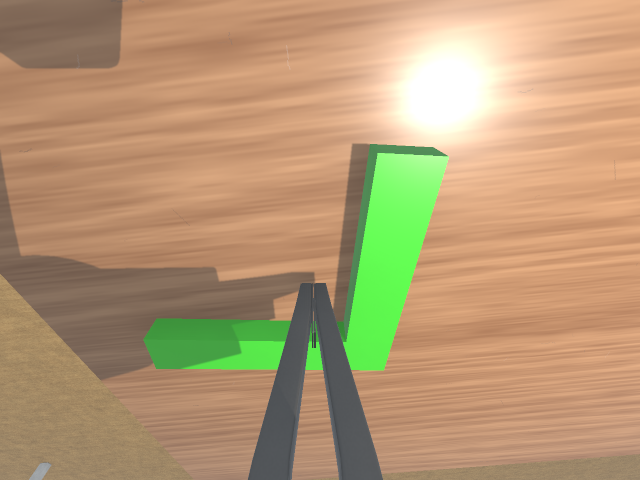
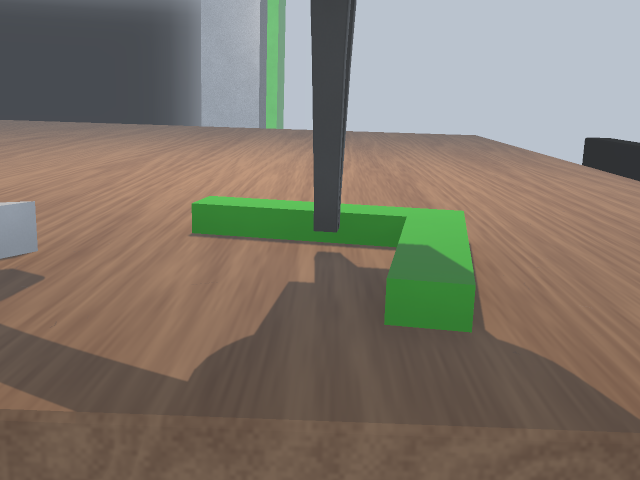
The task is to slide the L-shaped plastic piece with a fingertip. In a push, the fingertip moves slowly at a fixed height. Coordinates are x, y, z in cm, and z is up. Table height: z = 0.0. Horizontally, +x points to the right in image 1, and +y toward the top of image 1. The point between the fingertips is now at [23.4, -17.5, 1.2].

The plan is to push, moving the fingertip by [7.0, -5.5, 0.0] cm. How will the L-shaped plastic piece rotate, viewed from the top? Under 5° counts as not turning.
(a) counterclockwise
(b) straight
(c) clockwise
c

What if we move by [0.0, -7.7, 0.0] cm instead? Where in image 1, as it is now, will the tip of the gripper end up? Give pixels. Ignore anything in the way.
[314, 371]

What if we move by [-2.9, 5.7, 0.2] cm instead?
[244, 196]
